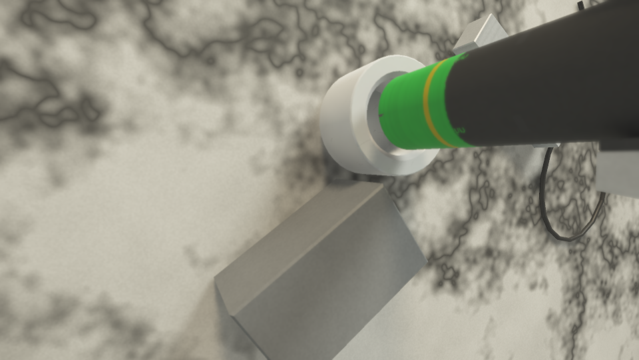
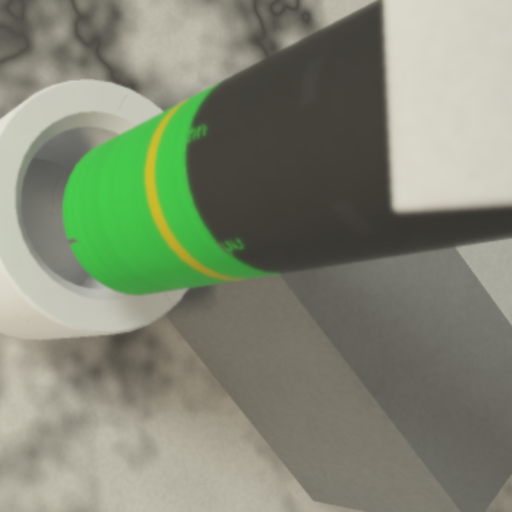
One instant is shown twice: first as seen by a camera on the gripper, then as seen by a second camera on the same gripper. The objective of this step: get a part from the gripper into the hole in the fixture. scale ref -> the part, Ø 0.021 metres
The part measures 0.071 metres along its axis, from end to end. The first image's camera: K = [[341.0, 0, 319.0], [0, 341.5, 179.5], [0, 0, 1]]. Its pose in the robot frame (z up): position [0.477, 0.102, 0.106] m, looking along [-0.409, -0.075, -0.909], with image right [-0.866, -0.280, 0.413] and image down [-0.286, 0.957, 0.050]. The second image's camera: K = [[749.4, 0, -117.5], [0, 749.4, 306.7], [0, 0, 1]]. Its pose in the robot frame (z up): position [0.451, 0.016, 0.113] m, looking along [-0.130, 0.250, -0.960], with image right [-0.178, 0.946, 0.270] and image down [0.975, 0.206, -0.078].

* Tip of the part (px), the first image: [408, 113]
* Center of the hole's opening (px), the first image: [402, 116]
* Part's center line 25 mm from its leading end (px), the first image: [483, 98]
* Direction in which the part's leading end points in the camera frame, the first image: [-0.41, -0.05, 0.91]
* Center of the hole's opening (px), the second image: [102, 205]
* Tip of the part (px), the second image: [132, 217]
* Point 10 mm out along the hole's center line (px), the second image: [145, 188]
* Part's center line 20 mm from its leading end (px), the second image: [242, 180]
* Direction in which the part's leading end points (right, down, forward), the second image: [-0.27, 0.08, 0.96]
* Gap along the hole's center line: 6 mm
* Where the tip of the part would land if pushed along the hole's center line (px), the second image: [105, 225]
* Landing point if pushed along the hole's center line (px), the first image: [394, 115]
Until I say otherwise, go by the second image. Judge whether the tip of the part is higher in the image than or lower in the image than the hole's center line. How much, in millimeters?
3 mm lower
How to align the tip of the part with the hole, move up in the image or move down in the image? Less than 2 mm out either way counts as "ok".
Up
